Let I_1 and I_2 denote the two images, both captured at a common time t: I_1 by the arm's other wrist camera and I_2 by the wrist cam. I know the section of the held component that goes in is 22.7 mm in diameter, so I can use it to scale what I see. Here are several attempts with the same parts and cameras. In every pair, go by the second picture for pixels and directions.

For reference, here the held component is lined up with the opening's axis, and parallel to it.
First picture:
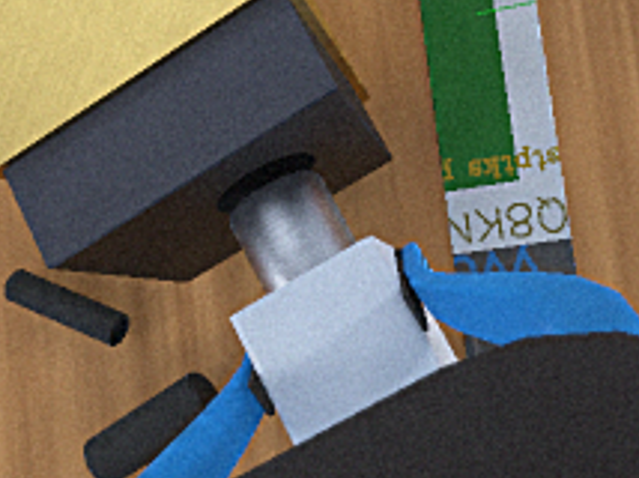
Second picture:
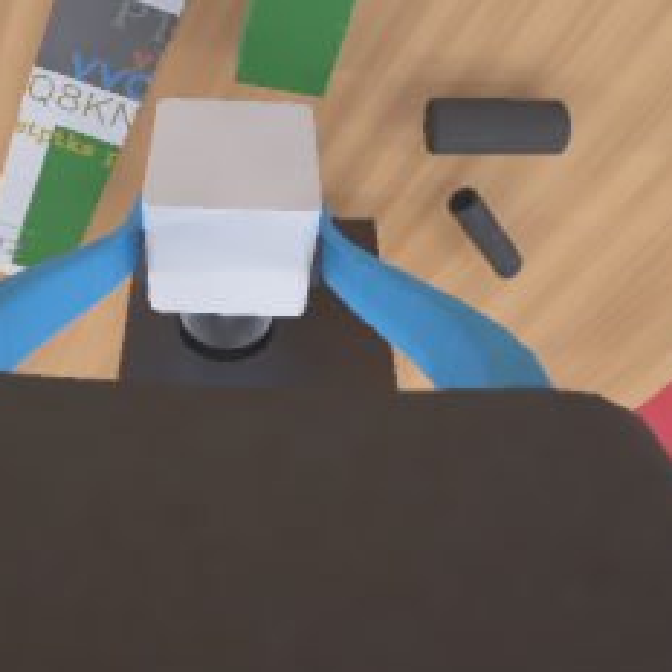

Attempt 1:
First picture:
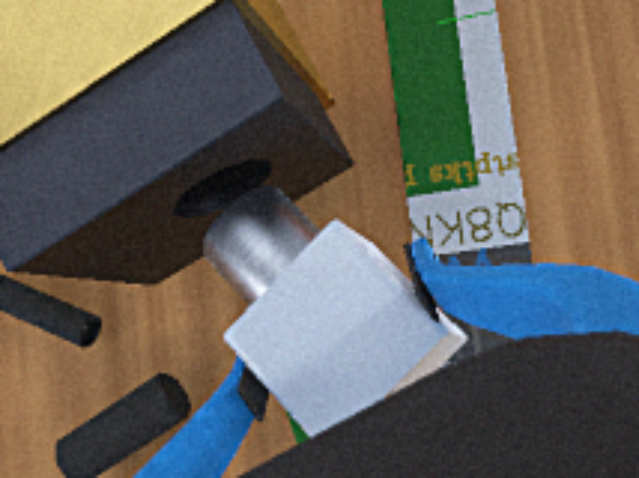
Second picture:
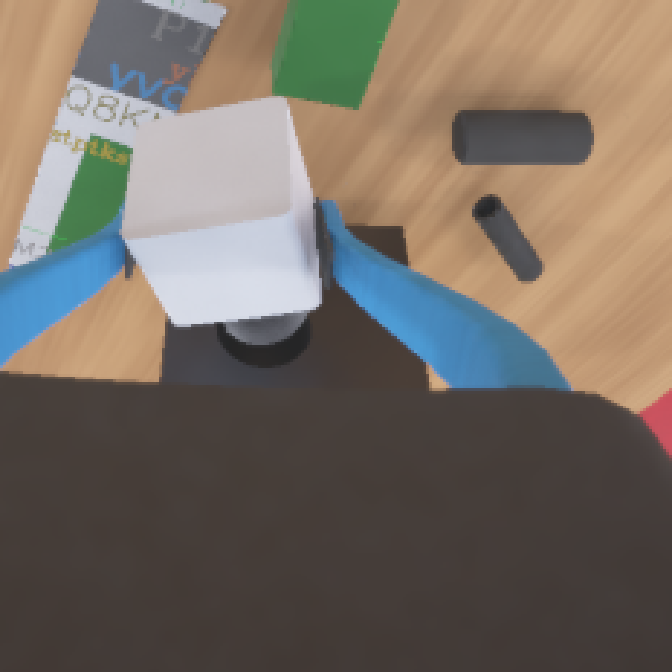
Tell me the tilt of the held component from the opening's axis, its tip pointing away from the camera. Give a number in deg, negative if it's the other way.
+6

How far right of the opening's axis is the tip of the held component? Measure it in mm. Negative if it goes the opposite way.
0.0
